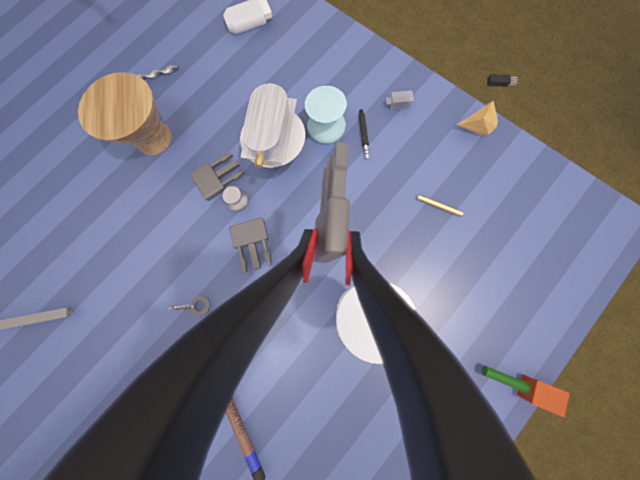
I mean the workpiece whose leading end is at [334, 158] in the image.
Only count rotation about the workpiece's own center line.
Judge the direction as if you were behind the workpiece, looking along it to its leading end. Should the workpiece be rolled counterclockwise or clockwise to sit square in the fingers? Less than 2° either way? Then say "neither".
Counterclockwise
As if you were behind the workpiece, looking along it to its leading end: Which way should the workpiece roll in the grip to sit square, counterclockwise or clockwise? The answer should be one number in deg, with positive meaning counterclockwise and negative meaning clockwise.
+14
